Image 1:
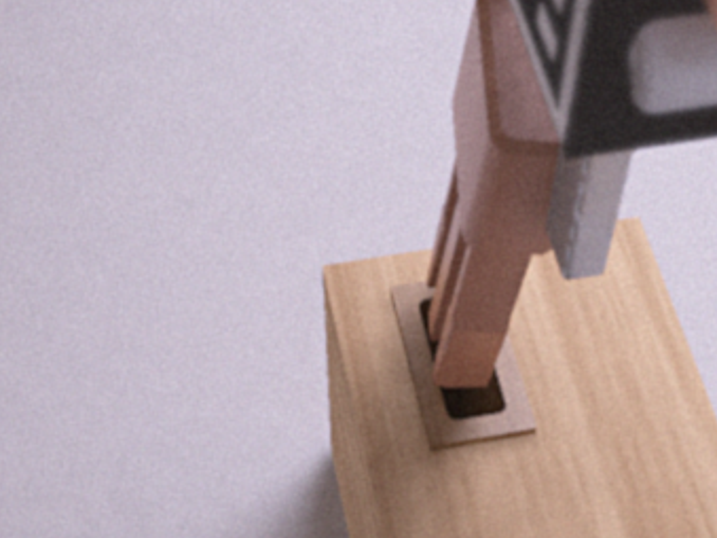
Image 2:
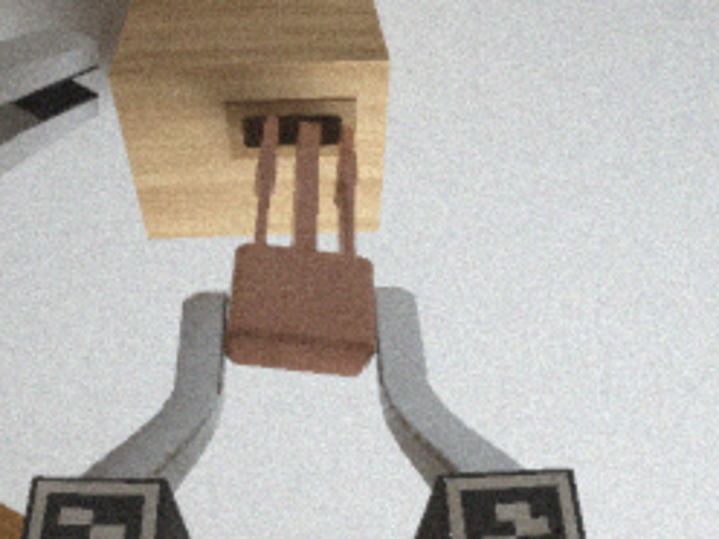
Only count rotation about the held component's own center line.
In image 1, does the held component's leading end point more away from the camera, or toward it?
Away
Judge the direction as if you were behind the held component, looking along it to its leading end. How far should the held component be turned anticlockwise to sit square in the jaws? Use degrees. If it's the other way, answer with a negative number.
+9
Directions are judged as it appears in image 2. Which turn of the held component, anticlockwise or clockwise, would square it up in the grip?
Anticlockwise
